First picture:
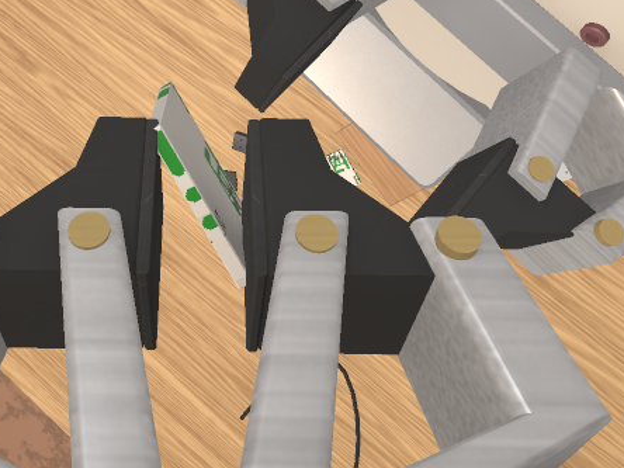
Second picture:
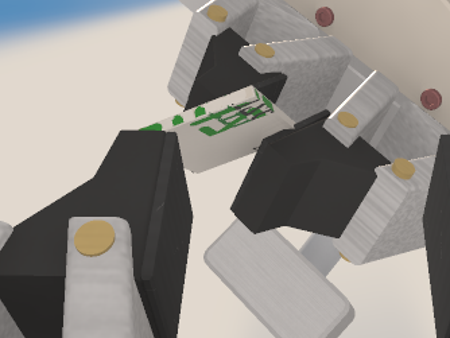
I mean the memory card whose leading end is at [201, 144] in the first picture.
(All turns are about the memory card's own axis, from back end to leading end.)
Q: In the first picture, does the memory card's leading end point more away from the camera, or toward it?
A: Away

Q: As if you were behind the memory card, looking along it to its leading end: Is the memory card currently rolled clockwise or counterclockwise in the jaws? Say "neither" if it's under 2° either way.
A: Counterclockwise

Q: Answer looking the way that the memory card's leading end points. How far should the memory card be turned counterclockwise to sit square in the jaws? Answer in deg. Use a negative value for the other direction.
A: -30.0
